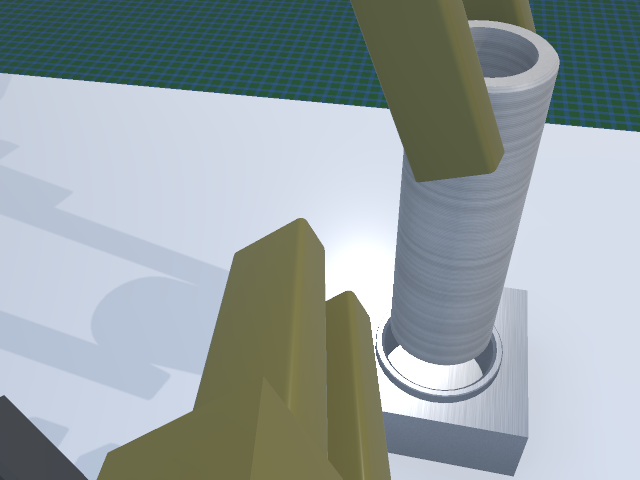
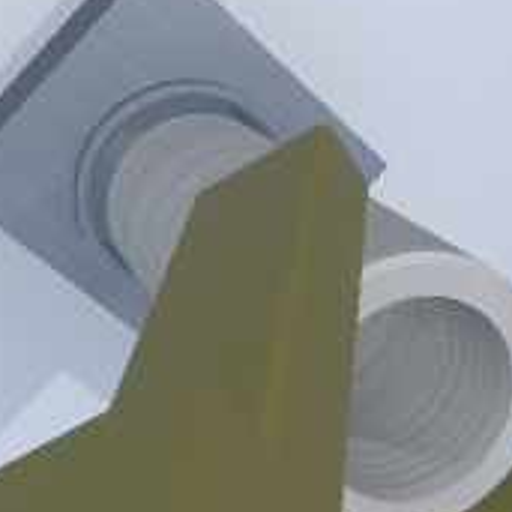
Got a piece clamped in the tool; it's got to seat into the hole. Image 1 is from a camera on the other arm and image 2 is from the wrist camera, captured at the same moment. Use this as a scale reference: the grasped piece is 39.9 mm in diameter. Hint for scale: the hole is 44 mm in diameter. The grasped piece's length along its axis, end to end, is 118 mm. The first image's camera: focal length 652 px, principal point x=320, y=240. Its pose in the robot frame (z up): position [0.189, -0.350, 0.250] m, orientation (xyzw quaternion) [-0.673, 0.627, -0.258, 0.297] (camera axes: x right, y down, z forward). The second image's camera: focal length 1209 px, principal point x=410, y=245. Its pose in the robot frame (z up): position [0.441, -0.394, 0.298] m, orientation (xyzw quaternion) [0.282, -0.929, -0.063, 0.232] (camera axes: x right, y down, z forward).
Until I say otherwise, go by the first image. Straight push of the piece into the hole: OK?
Yes. It's lined up and straight, so push it straight in.
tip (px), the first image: x=440, y=323
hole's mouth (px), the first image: x=438, y=342
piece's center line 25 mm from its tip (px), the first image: x=447, y=281
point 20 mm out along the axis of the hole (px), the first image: x=443, y=310
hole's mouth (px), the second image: x=193, y=196
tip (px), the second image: x=199, y=204
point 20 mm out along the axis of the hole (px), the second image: x=215, y=216
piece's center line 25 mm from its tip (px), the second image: x=230, y=232
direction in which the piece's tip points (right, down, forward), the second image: [-0.39, -0.25, 0.88]
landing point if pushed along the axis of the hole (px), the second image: x=188, y=194
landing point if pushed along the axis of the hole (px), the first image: x=437, y=339
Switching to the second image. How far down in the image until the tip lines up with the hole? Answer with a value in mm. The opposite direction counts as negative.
0.5
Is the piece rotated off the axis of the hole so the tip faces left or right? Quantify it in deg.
0 degrees
